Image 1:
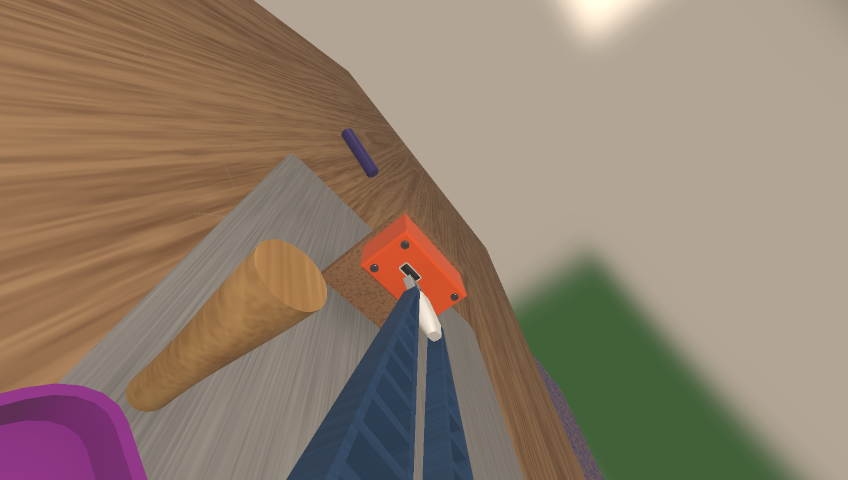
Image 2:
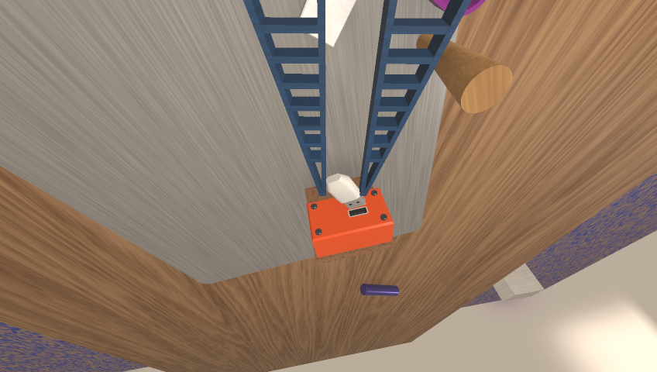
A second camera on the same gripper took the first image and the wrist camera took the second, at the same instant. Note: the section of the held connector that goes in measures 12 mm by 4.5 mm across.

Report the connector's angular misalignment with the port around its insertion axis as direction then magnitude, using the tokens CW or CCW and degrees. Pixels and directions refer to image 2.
CW 10

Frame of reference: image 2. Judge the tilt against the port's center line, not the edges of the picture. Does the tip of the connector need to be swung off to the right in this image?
No.

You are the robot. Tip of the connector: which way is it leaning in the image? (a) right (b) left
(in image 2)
a

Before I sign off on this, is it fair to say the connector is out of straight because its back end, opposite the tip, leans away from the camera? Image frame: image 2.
No

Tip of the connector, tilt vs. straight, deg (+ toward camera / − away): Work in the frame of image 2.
-7°

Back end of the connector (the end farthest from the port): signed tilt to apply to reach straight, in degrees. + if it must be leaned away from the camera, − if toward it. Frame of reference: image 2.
7°
